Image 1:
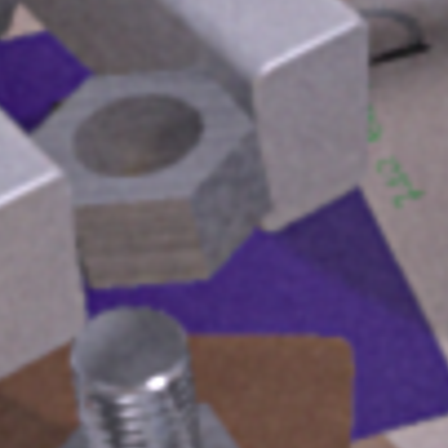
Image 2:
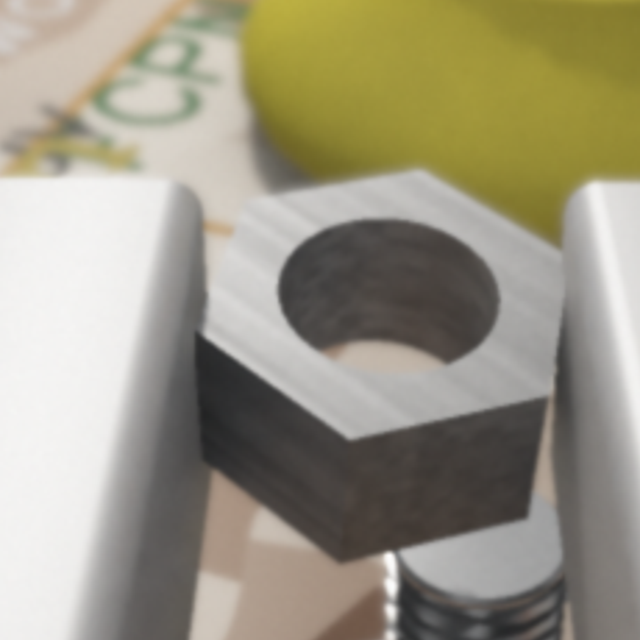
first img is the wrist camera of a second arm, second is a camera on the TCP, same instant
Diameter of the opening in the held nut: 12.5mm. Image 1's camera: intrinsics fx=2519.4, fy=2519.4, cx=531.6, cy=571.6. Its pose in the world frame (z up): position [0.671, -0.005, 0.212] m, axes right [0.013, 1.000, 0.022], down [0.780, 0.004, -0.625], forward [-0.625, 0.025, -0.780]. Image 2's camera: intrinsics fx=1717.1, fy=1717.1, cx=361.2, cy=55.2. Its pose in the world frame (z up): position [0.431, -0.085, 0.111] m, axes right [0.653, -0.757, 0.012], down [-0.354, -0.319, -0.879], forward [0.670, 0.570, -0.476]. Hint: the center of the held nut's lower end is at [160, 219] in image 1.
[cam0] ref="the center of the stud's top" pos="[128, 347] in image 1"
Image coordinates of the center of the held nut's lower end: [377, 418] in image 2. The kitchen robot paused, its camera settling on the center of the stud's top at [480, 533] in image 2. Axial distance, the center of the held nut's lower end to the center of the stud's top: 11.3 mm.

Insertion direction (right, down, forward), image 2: [-0.01, 0.88, 0.48]
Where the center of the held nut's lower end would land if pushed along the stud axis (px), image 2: [374, 559]
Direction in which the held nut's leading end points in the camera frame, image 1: [0.10, 0.67, 0.74]
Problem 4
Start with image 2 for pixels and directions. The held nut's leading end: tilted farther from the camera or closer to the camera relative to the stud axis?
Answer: Farther
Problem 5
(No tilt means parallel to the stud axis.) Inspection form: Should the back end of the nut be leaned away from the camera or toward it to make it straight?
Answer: The back end should be leaned 7° away from the camera.
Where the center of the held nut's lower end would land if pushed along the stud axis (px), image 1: [170, 302]
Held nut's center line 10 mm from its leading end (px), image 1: [138, 137]
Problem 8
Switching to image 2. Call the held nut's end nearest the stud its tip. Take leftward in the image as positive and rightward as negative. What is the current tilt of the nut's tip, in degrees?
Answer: 3°
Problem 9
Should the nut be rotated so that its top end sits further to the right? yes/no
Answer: no
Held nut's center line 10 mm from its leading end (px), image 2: [388, 294]
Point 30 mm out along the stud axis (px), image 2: [504, 127]
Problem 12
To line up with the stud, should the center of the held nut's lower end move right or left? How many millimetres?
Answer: 7 mm right
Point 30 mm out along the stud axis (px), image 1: [94, 112]
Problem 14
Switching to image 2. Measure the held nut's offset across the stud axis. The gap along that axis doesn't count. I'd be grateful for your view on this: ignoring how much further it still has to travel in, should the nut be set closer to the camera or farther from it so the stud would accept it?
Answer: farther
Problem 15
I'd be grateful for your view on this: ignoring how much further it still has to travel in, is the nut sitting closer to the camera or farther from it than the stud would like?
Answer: closer
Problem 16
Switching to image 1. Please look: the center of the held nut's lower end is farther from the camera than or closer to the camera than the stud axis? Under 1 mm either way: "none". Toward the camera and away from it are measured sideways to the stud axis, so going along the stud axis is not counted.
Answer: Farther
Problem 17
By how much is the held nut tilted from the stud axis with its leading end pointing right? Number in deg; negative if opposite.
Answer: 6
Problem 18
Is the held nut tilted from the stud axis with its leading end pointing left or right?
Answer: Right
